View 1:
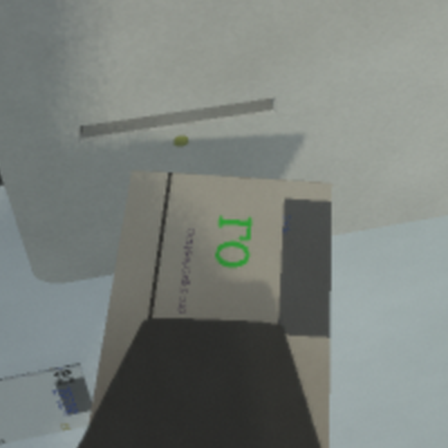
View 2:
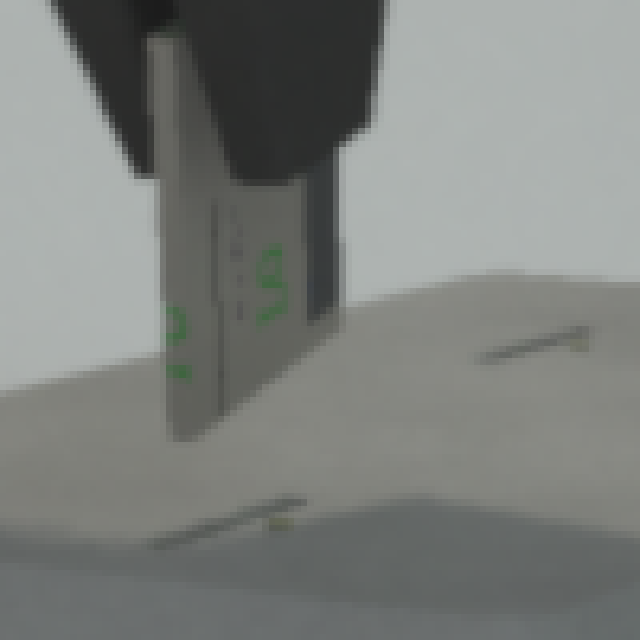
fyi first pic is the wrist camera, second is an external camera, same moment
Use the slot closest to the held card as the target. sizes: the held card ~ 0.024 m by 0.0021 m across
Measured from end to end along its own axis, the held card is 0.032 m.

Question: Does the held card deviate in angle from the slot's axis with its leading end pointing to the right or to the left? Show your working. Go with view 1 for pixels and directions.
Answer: Leading end at [232, 179]
10 mm back along its center line: [224, 261]
If it were straight, that would be at [246, 256]
The difference has a component of 22.4 px to the left
At about 8.92 px/mm, that's 22.4 / 8.92 = 2.5 mm
Its back end leans asin(2.5 / 10) = 14° that way, so its leading end points to the right
Final answer: right

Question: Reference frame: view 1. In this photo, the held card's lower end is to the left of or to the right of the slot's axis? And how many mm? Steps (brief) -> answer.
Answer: Leading end at [232, 179], slot at [179, 119]
Gap along the axis ≈ 10.0 mm
Pushed straight in, it lands at [219, 112]
Its miss has a component of 40.4 px to the right
Scale that way ≈ 7.89 px/mm
Offset = 40.4 / 7.89 = 5.1 mm
Final answer: 5.1 mm right

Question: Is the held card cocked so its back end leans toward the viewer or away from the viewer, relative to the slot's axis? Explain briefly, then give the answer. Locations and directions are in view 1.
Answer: If it were straight, the held card would be seen about 59° from end-on
It's seen about 64° from end-on
Its back end leans 64 - 59 = 5° away from the viewer, so its leading end points toward the viewer
Final answer: away
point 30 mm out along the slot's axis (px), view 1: [215, 354]
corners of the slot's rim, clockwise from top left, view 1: [79, 127], [274, 99], [273, 112], [82, 140]
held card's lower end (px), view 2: [258, 383]
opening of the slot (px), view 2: [228, 520]
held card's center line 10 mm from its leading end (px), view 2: [253, 263]
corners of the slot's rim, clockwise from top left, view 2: [131, 545], [291, 494], [321, 497], [162, 548]
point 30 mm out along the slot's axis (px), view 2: [227, 129]
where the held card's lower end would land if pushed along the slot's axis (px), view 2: [258, 510]

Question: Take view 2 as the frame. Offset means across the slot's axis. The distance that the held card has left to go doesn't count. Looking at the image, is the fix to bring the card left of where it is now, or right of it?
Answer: The fix is to bring it left.

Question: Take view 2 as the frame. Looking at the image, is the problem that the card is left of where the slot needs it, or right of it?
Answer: It's right of it.

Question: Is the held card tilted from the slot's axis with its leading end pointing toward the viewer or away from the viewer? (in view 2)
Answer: away

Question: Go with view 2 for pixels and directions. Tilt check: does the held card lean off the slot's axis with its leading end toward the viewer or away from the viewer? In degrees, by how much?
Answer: 15° away
